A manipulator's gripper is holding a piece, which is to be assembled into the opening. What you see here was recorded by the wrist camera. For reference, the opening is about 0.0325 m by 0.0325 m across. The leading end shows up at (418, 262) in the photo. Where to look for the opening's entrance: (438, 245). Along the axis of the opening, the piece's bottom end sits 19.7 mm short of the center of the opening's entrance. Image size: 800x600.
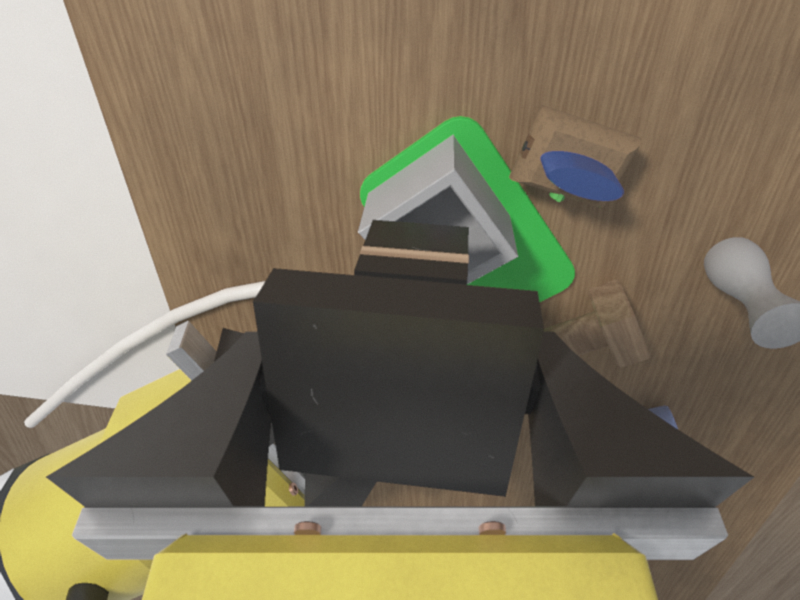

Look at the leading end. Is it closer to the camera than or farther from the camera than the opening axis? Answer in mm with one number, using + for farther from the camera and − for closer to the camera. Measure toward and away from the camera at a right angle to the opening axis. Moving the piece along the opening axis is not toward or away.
-5.0
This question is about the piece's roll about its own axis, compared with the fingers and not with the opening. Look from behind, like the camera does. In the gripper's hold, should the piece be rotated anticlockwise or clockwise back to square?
It should be rotated anticlockwise by 2 degrees.
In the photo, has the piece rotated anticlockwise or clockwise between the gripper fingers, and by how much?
It has rotated 2° clockwise between the fingers.
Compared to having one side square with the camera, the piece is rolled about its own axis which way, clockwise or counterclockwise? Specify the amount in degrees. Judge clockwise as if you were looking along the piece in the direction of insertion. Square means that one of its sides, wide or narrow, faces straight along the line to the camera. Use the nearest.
6 deg counterclockwise
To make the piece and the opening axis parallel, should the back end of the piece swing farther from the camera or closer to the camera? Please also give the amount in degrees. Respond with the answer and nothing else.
3 deg farther
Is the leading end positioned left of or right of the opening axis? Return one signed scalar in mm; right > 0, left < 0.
-6.5
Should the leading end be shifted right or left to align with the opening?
right
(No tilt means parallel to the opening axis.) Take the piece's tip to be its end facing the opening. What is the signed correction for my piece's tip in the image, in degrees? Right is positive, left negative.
-3°
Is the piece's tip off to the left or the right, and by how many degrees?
The right, 3°
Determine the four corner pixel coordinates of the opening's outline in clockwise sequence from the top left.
(375, 235), (450, 187), (500, 254), (427, 294)
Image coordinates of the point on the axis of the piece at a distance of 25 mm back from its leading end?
(410, 305)
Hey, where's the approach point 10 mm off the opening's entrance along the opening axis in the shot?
(438, 260)
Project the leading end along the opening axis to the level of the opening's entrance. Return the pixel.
(420, 232)
